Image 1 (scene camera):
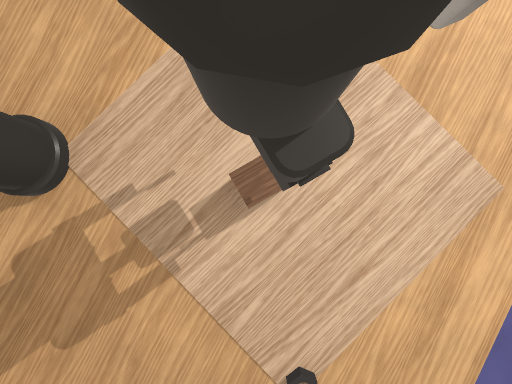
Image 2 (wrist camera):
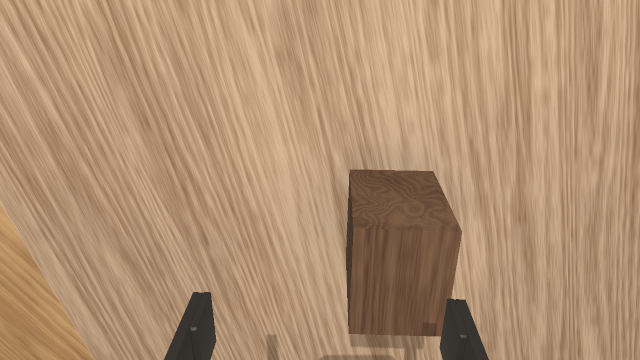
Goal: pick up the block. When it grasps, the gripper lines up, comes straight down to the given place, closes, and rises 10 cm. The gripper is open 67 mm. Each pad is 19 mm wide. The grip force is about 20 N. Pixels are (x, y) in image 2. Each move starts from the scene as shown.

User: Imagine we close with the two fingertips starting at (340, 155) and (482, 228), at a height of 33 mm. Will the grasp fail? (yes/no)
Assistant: yes

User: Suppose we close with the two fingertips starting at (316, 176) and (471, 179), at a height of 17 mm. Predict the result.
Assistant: It's held firmly, and lifts cleanly.

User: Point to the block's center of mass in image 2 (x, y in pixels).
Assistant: (393, 247)

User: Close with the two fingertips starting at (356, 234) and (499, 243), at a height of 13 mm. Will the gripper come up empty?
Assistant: Yes.

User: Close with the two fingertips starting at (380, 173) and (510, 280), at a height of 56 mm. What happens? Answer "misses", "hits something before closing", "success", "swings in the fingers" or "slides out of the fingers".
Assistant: misses

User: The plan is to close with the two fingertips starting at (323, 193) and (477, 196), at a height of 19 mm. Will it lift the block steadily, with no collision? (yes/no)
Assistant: yes

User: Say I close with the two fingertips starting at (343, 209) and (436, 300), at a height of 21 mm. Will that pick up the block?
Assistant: No

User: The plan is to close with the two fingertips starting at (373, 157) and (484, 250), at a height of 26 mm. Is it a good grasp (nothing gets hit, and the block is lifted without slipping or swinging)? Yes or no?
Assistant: No

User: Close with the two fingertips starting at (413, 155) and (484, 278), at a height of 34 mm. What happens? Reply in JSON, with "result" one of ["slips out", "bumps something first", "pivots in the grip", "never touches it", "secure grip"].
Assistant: {"result": "slips out"}

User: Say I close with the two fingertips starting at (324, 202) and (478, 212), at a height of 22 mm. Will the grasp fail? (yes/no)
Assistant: no
